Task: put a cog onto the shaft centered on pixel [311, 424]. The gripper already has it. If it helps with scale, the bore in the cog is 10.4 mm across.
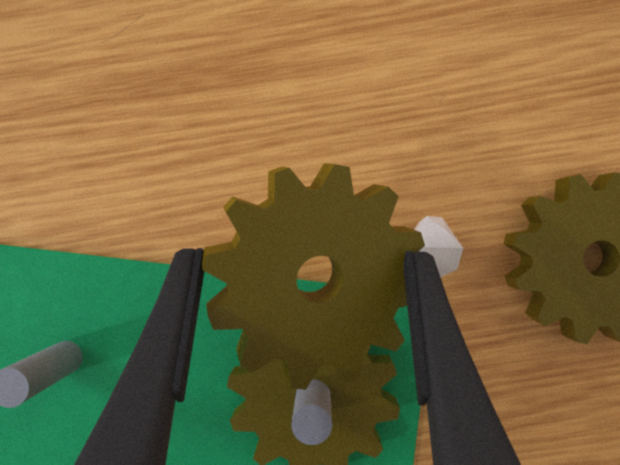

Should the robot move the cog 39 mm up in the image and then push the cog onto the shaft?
Not yet. That move goes the wrong way. Tilt the cog's tail end 14 degrees left and 7 degrees up in the image, pivoting on its leading end. Move the cog 39 mm down in the image. Then guide it straight on.
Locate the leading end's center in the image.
(310, 270)
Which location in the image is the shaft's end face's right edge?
(331, 425)
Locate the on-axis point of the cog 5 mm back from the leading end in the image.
(315, 274)
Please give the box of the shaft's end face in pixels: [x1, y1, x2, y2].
[291, 404, 331, 444]
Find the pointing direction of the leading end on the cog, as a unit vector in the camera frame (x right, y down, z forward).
[-0.21, -0.14, 0.97]
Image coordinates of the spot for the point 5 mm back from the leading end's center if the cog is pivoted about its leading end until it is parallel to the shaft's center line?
(309, 272)
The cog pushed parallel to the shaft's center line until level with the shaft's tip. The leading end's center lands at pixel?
(311, 267)
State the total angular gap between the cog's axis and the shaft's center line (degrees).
15 degrees
